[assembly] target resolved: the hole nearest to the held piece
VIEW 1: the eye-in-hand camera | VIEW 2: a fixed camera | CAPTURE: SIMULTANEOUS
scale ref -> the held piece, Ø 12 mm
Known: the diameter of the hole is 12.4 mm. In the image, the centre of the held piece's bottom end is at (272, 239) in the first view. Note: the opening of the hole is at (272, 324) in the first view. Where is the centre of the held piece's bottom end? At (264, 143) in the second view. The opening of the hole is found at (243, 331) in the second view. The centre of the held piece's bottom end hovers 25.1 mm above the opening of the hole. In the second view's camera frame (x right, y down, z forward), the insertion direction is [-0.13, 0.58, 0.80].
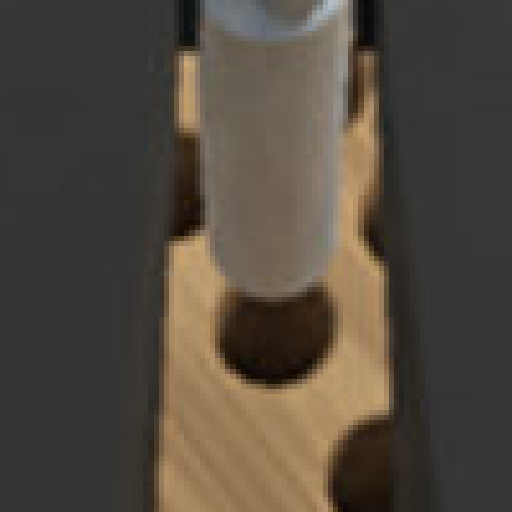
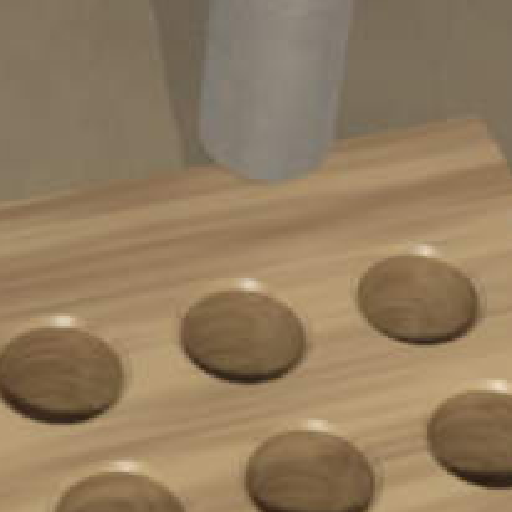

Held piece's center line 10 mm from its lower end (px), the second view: (274, 58)
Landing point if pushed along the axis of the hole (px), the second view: (242, 330)
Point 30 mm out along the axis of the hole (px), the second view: (271, 102)
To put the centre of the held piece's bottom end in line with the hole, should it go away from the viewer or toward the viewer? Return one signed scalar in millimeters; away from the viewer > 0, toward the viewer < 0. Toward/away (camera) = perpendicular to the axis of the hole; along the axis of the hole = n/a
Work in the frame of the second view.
0.0
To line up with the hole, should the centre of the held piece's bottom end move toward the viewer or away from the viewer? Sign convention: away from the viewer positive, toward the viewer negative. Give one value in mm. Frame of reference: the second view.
0.0
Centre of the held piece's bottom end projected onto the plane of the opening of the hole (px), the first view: (272, 326)
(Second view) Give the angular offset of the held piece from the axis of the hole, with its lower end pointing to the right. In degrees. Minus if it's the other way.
0
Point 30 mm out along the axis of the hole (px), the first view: (271, 218)
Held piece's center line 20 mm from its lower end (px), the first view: (271, 156)
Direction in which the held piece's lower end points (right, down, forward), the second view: [-0.13, 0.58, 0.80]
